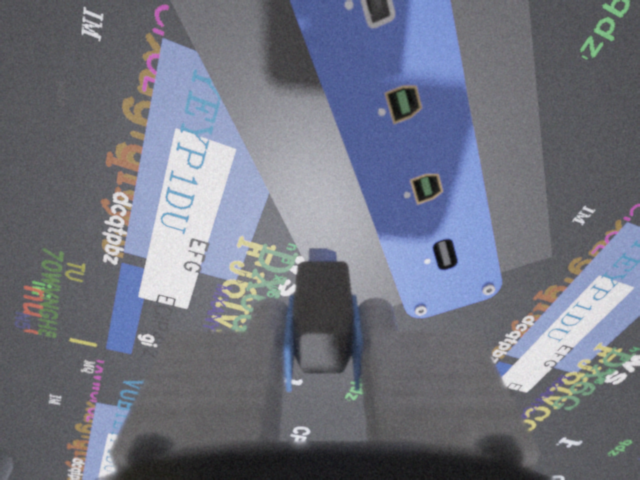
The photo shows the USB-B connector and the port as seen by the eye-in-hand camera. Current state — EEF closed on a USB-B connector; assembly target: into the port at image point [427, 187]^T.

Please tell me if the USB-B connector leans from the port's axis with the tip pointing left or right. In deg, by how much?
Right, 0.4°
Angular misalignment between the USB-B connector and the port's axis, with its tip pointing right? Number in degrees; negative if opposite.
0.4
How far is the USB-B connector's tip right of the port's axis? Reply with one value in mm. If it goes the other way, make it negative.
-35.2
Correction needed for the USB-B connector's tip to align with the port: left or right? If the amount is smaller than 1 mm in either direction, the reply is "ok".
Right
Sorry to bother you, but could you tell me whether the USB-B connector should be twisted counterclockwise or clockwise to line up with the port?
Counterclockwise
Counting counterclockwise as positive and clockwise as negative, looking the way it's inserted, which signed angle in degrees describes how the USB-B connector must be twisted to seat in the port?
21.2°
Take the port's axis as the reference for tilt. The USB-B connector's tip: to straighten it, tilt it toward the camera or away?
Toward, by 7.3°.
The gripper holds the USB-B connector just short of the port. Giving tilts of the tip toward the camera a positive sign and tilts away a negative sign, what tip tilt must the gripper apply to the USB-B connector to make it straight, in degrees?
+7.3°
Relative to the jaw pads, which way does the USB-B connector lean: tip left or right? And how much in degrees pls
0.0°
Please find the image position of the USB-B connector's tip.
[322, 260]
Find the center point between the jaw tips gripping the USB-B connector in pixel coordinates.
[322, 317]
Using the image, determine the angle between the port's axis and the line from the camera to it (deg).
31.3°
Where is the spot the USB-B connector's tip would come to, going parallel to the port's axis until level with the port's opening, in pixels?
[318, 206]
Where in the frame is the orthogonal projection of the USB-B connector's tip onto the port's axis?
[455, 238]
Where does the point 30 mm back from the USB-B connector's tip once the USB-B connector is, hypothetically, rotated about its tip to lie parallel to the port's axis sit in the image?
[329, 345]
